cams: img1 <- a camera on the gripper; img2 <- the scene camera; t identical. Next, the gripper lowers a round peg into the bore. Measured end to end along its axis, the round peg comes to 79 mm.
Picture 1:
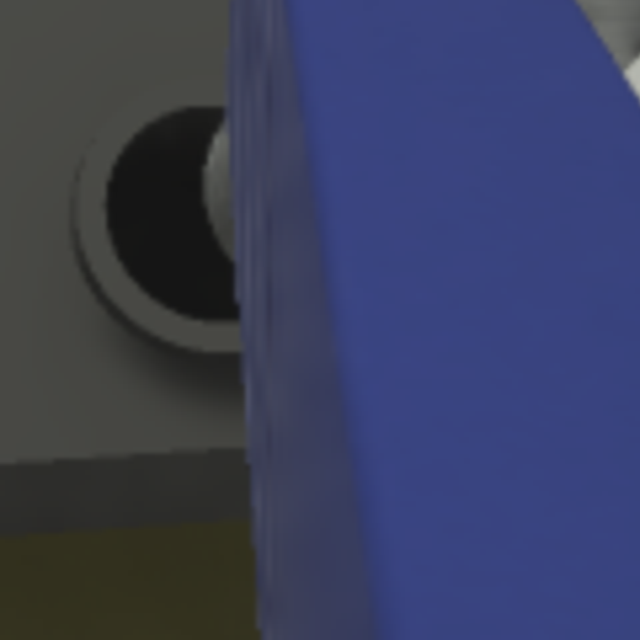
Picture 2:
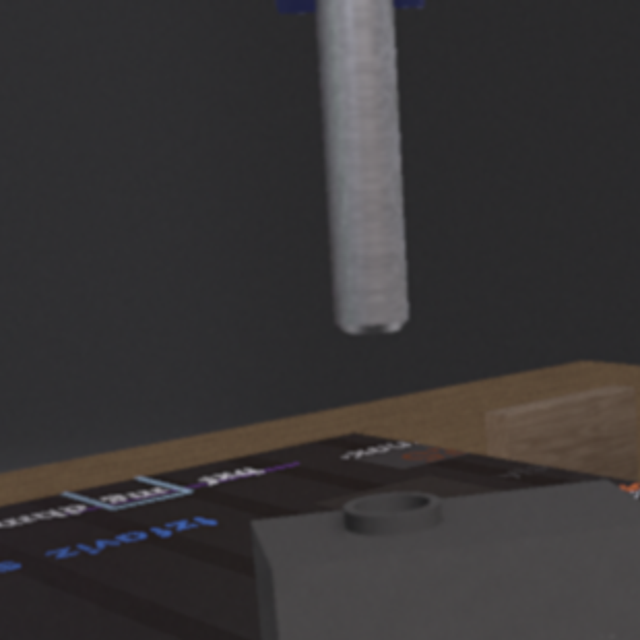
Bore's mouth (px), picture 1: [214, 213]
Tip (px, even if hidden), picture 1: [317, 197]
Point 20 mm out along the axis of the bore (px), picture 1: [266, 152]
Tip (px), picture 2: [371, 329]
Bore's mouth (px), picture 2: [392, 503]
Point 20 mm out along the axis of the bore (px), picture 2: [383, 393]
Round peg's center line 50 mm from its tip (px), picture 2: [355, 35]
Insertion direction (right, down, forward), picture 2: [0.06, 0.97, 0.23]
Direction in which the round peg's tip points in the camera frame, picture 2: [0.04, 0.97, 0.23]
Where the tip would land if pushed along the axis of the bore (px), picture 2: [384, 498]
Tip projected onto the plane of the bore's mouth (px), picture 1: [231, 286]
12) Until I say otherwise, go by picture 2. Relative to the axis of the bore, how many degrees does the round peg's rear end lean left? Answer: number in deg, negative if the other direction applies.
-1
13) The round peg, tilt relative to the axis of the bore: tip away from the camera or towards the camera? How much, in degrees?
0°
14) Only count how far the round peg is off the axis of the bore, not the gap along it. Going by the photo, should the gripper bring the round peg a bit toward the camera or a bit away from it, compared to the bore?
A bit toward the camera, 4.6 mm.
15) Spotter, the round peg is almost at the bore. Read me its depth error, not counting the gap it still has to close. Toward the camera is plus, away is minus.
-4.6 mm
